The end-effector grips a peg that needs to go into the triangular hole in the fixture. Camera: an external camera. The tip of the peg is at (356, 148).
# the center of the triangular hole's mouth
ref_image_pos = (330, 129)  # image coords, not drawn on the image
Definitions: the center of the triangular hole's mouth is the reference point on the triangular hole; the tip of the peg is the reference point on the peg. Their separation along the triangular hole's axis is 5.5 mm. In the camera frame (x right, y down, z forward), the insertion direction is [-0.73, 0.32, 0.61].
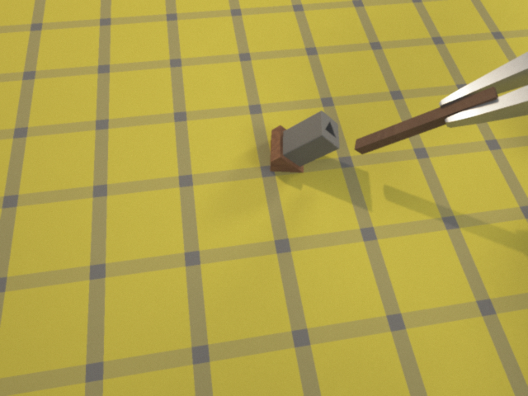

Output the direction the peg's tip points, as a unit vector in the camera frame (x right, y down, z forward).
[-0.77, 0.27, 0.58]
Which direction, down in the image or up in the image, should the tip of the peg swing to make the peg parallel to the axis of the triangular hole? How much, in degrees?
down, 4°
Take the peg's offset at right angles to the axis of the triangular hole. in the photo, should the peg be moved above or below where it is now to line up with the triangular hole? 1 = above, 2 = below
1
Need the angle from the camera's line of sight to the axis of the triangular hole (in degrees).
65°
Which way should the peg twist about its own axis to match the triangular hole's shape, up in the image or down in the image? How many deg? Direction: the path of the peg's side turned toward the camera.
Hard to tell from this view: probably between 20° up and 9° down. I'd look again from closer, or from another side.
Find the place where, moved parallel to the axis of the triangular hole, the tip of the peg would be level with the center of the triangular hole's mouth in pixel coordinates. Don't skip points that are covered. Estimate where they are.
(348, 151)
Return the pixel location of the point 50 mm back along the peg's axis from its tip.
(443, 116)
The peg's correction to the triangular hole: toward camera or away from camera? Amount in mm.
Toward camera, 9.6 mm.
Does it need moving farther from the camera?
No.
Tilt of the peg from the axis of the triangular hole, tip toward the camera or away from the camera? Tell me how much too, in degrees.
toward, 2°
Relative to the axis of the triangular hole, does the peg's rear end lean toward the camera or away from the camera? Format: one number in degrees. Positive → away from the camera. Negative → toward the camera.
+2
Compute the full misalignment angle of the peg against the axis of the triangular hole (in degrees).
4°
